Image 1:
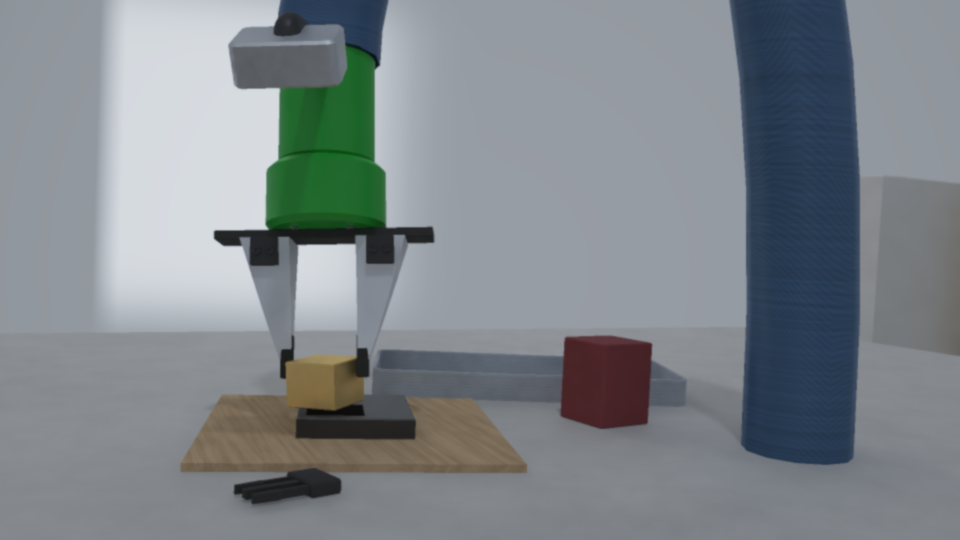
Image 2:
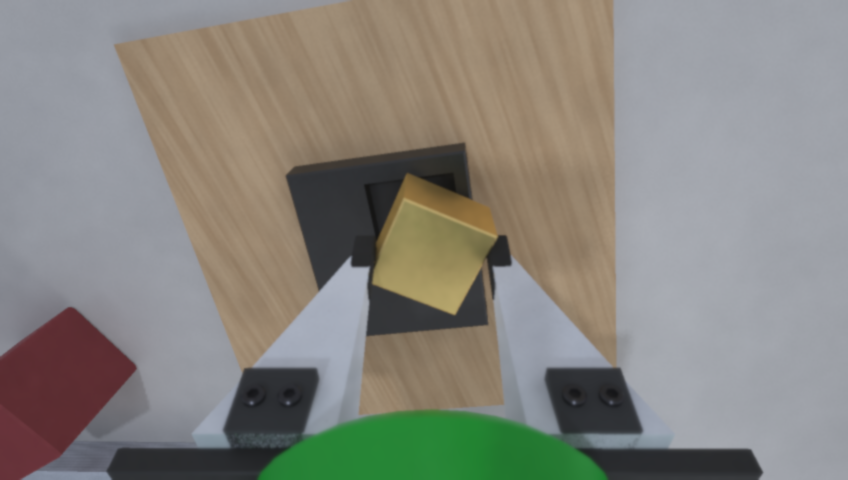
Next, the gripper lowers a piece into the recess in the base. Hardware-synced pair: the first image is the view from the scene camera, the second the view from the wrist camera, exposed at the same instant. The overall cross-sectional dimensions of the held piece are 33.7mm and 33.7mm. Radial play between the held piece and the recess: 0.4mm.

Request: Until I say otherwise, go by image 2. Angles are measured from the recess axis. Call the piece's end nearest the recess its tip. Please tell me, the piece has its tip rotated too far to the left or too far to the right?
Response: Too far to the left.
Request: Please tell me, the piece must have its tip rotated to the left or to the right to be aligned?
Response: To the right.
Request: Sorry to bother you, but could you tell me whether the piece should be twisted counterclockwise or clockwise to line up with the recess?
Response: Counterclockwise
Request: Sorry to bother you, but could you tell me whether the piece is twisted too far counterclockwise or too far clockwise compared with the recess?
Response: Clockwise
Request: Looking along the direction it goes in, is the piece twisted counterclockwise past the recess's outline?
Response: No.
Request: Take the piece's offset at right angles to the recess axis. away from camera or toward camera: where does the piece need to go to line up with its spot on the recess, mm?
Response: toward camera, 1 mm
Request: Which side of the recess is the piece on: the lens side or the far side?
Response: the far side
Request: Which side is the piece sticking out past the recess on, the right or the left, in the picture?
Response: right
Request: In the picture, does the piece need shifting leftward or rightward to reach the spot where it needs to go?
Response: It needs shifting leftward.
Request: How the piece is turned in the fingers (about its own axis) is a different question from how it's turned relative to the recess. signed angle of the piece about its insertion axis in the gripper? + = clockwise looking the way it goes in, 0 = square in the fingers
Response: +24°
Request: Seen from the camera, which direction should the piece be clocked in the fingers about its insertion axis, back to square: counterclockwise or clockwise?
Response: counterclockwise
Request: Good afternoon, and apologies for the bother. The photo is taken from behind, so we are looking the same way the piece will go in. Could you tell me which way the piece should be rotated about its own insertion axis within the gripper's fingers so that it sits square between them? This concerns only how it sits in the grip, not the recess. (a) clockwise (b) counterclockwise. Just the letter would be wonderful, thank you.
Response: b
